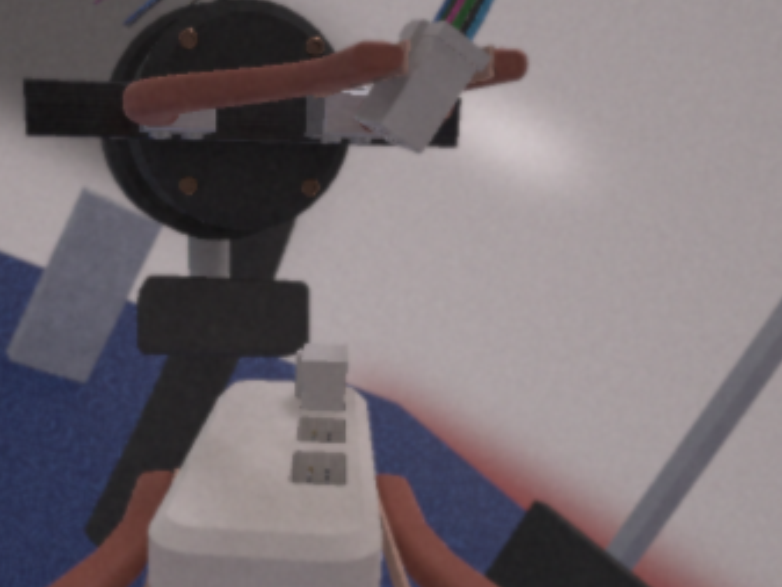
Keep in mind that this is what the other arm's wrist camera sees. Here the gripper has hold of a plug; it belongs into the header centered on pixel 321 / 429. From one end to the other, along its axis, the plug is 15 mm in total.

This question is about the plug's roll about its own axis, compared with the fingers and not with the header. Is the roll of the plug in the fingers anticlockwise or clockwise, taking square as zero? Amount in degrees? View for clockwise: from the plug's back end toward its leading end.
clockwise, 2.5°
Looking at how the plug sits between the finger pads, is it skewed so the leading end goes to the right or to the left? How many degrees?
left, 29.2°
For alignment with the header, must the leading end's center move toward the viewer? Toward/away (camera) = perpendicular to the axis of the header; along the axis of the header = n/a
no
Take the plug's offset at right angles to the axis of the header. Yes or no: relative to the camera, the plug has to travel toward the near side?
No
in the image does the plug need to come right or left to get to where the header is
left
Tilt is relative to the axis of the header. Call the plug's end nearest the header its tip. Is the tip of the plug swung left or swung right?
It's swung left.
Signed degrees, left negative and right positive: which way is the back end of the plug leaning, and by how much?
+30.6°
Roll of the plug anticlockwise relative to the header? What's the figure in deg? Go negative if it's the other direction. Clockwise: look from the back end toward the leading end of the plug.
18.7
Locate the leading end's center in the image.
(385, 135)
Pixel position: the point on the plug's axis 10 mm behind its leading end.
(426, 71)
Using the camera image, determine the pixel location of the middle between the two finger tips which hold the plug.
(449, 59)
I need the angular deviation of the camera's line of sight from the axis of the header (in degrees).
72.4°
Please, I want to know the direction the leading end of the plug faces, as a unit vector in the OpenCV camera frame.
[-0.52, 0.82, 0.24]
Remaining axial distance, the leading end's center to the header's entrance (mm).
45.6 mm
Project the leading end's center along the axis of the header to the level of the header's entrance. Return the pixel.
(369, 440)
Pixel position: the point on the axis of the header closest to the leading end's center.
(333, 136)
